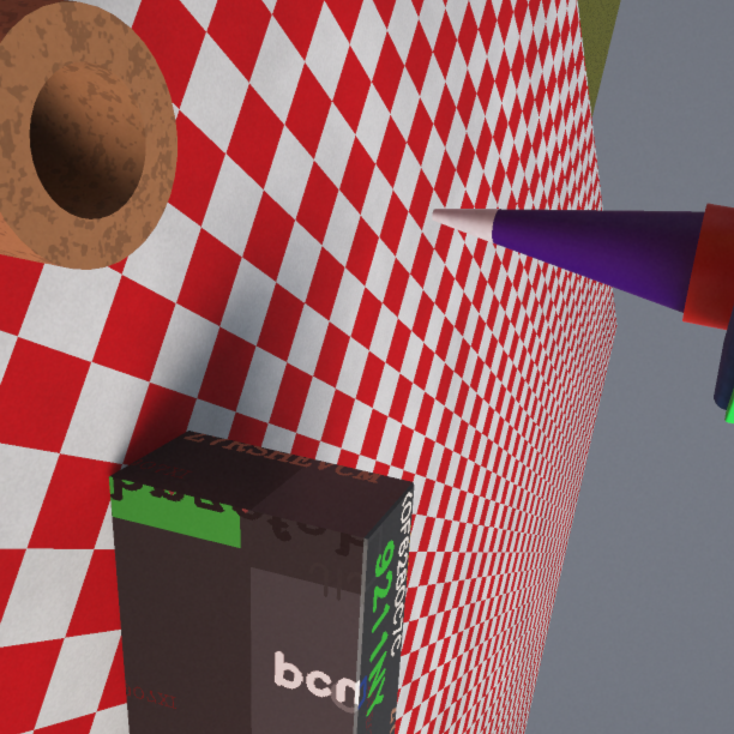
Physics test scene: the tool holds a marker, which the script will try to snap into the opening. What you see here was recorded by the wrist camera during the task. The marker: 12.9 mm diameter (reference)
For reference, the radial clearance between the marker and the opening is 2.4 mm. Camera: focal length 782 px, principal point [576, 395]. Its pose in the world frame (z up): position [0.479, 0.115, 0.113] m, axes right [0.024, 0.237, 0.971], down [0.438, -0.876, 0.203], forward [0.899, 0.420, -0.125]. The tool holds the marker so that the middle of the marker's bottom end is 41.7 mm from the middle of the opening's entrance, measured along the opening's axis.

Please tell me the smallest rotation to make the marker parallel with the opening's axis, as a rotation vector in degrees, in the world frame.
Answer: [0, 0, 0]
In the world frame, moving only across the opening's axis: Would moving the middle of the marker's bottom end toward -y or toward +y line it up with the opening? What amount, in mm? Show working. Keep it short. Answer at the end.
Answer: Move toward the bottom of the picture ≈ -1.0 mm, along [0.60, -0.80, 0.00]
Move further from the camera ≈ -2.0 mm, along [0.80, 0.60, 0.00]
y: -1.0 × -0.8 + -2.0 × 0.6 = -0.4 mm
=> -y, 0.4 mm
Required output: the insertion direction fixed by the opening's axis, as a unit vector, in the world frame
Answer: [0.00, 0.00, -1.00]
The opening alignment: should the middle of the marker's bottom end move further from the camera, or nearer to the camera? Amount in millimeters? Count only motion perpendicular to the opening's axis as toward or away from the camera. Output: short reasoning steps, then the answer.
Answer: Leading end at [434, 214], opening at [93, 143]
Gap along the axis ≈ 41.7 mm
Pushed straight in, it lands at [105, 154]
Its miss has a component of 12.9 px further from the camera
Scale that way ≈ 6.47 px/mm
Offset = 12.9 / 6.47 = 2.0 mm
=> Nearer, 2.0 mm
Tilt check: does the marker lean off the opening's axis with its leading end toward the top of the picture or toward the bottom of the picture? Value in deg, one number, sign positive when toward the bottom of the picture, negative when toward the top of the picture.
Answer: 0
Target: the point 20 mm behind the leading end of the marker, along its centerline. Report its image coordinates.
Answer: [606, 246]
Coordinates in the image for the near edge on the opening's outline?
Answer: [29, 131]
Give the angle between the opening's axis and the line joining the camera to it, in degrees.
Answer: 49 degrees
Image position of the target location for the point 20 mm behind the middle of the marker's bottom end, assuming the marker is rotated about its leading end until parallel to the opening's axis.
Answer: [606, 246]
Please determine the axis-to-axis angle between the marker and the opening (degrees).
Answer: 0 degrees
